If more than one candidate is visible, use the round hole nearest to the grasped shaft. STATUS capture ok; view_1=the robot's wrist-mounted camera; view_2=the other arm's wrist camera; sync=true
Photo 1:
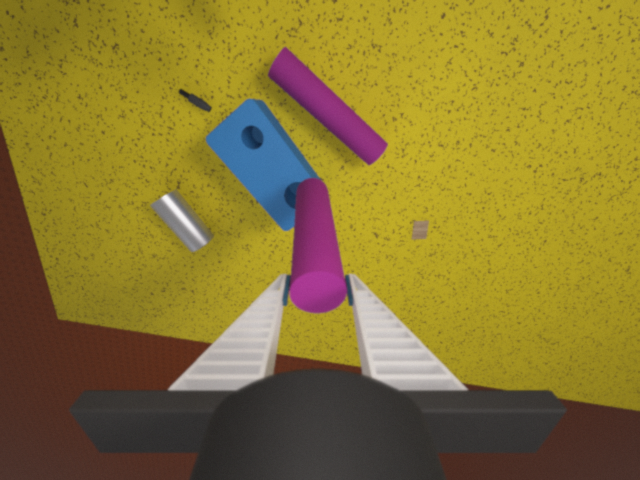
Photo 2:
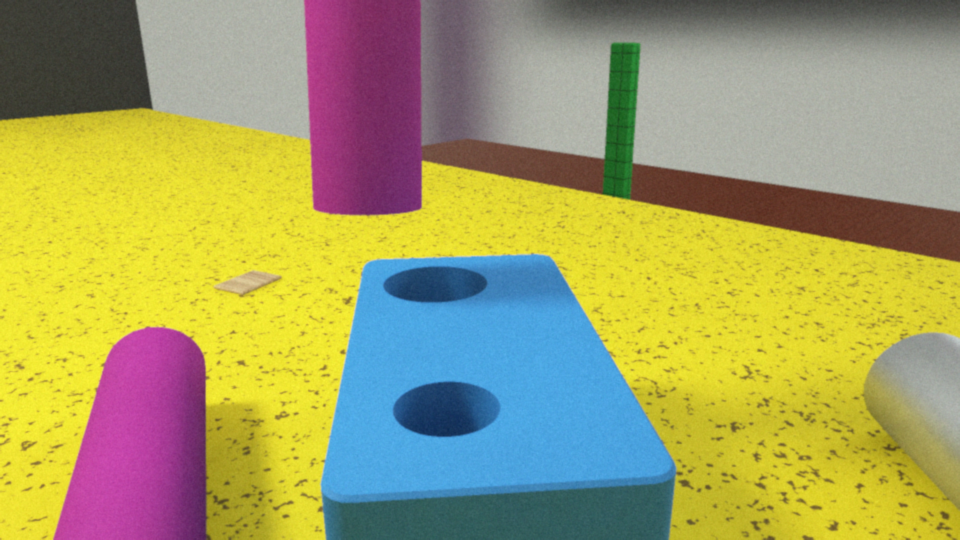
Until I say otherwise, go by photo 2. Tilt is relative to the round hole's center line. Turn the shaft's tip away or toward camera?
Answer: away
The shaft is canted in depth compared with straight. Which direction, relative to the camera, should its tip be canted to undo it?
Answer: Away from the camera
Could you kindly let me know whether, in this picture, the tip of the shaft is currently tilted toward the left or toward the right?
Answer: The tip is tilted toward the left.
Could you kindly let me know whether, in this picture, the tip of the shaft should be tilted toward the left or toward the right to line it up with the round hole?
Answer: The tip should be tilted toward the right.
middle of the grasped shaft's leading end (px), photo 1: (312, 193)
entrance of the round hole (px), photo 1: (298, 196)
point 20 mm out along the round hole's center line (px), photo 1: (297, 202)
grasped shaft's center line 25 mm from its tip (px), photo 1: (313, 204)
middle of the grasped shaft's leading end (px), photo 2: (368, 207)
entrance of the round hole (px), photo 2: (435, 283)
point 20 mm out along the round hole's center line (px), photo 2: (433, 213)
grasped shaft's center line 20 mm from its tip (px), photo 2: (366, 130)
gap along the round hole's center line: 2.2 cm
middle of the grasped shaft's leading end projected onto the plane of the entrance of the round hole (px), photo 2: (372, 284)
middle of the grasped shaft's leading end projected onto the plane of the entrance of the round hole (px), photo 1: (312, 186)
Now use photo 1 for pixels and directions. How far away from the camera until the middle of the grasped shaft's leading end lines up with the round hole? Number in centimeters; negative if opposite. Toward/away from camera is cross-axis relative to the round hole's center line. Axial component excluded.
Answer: 1.2
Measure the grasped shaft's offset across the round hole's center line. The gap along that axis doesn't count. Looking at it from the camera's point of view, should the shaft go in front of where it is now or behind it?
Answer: behind
